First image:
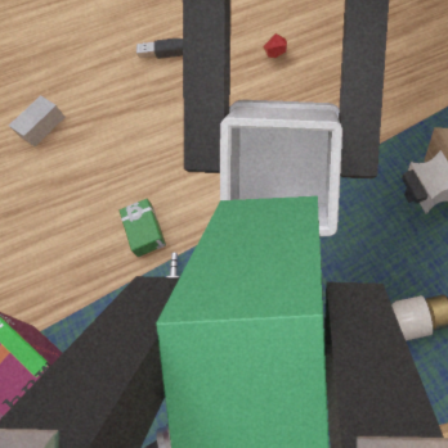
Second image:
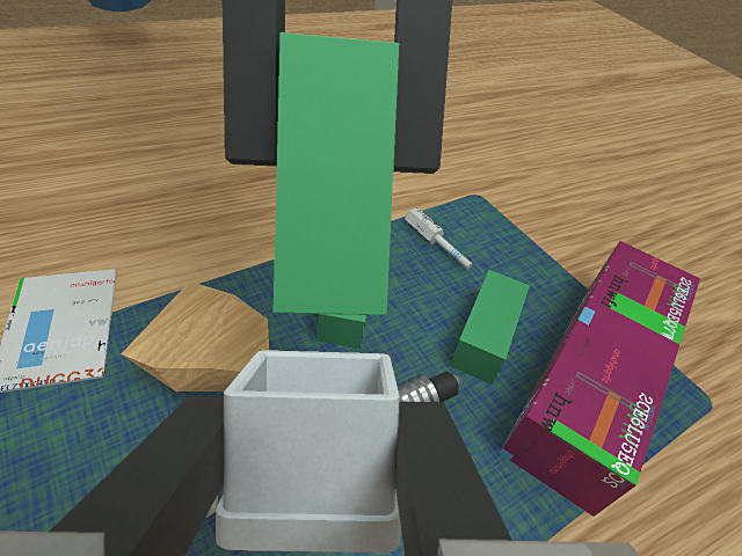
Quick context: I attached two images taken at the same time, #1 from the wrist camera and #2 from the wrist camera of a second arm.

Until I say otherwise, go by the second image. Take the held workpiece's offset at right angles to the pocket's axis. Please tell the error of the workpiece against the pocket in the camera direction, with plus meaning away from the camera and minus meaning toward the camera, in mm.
+15.7 mm

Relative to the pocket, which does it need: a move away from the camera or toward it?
toward

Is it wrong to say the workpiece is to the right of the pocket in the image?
No
